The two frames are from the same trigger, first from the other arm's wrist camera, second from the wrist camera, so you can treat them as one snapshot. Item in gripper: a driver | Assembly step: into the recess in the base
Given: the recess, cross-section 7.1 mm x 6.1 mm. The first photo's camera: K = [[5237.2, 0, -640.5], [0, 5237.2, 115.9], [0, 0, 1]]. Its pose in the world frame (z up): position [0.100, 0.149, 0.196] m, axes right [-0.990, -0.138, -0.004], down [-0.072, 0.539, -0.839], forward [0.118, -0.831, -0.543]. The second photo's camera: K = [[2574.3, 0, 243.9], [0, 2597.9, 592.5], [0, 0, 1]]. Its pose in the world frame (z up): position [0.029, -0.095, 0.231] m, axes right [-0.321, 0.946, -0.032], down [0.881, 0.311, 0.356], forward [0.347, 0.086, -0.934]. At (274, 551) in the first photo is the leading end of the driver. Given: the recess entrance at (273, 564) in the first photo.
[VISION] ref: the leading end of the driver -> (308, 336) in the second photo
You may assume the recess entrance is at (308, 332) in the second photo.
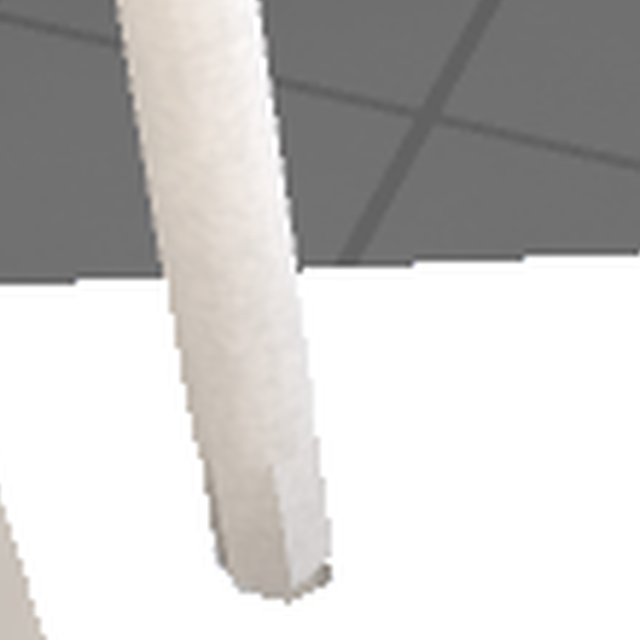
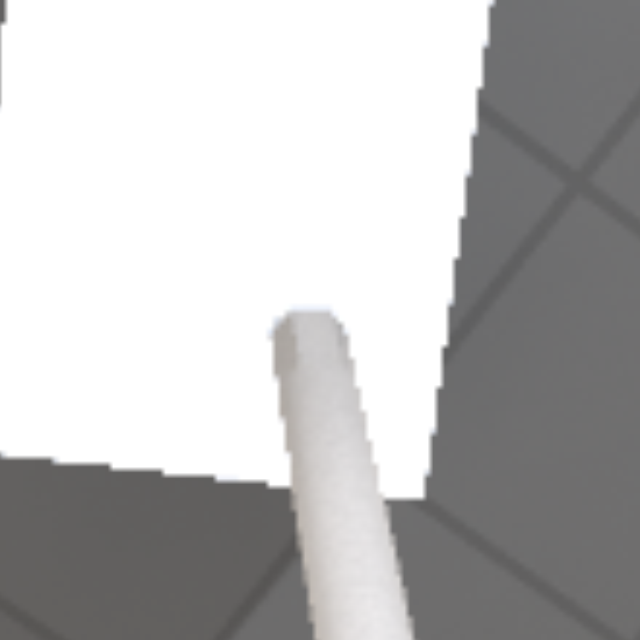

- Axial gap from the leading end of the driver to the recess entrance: 1 mm
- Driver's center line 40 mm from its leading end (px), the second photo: (360, 616)
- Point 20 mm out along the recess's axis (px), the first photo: (308, 257)
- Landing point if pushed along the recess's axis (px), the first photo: (273, 565)
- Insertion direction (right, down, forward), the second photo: [0.03, -0.36, 0.93]
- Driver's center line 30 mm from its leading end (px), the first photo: (209, 143)
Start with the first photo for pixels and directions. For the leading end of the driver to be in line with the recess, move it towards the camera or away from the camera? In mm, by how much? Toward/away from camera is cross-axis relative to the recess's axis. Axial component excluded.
0 mm
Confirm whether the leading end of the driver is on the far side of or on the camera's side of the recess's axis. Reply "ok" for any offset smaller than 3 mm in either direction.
ok
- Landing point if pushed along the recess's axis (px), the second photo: (308, 333)
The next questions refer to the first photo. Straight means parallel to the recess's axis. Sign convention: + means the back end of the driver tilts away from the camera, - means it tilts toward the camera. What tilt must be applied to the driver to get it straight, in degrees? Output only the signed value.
+11.0
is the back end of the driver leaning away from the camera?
no
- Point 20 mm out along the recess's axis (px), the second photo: (306, 402)
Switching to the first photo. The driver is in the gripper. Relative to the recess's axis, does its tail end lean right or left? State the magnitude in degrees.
Left, 10.4°
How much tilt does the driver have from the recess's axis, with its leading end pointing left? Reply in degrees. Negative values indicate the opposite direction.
-10.4
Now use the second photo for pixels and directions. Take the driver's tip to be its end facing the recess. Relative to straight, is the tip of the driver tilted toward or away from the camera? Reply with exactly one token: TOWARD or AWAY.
TOWARD
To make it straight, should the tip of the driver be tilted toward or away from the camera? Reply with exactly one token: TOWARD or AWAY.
AWAY
